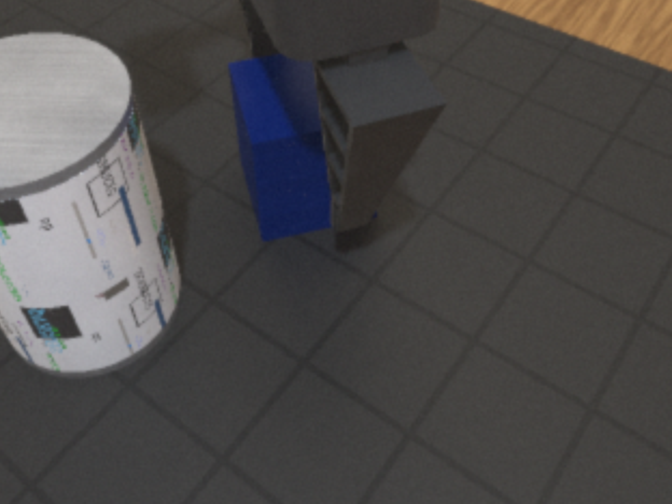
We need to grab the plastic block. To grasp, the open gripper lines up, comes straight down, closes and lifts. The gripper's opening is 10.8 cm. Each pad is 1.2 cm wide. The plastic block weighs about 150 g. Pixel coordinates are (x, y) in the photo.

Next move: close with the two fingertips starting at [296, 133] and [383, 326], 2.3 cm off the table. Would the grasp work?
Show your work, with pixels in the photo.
Way in: a finger hits the plastic block at [308, 65].
Answer: No.
